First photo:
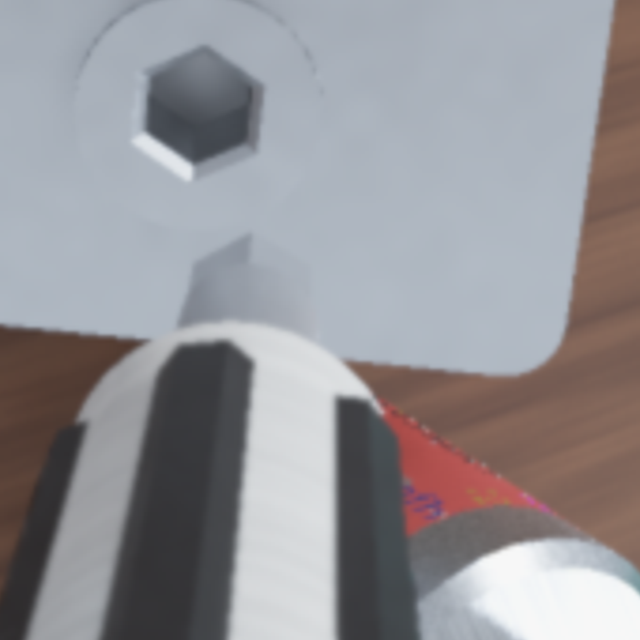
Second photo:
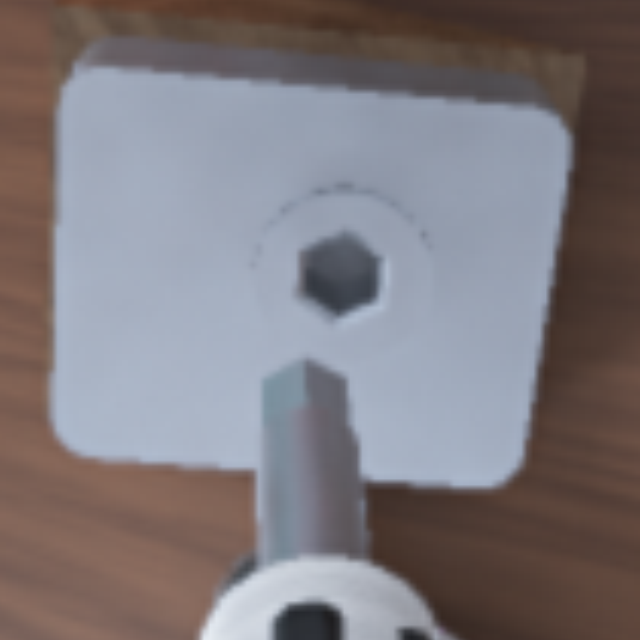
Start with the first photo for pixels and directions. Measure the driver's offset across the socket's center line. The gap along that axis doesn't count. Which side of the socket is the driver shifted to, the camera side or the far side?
The far side, 1.0 mm.
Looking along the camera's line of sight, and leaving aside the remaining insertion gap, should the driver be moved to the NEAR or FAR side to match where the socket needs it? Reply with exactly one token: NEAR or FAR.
NEAR
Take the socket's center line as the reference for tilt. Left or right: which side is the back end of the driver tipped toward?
Left
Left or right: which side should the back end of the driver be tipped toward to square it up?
Right
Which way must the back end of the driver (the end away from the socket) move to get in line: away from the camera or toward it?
Away from the camera
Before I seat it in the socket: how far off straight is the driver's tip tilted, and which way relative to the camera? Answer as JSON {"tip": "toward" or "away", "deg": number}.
{"tip": "away", "deg": 7}
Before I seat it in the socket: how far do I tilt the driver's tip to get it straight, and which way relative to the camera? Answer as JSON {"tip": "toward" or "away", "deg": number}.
{"tip": "toward", "deg": 7}
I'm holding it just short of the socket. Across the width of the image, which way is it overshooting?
To the right.
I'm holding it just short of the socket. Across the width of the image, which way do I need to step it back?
To the left.
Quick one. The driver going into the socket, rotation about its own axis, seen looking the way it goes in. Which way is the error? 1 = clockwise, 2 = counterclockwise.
2
